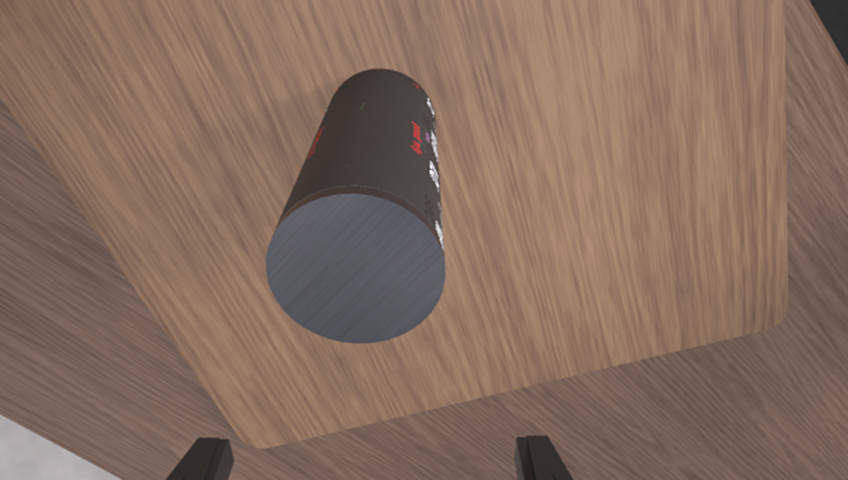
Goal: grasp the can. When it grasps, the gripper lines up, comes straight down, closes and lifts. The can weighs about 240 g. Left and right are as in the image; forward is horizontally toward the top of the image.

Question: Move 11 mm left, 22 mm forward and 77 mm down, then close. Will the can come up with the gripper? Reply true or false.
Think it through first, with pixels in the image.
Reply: Open fingertips: [255, 188] and [449, 187]
Their height above the table: 119 mm
Way in: clear.
The fingers overlap it by 15 mm from their tips.
They meet a corner or a slope.
That's too steep for friction to hold.
Answer: false
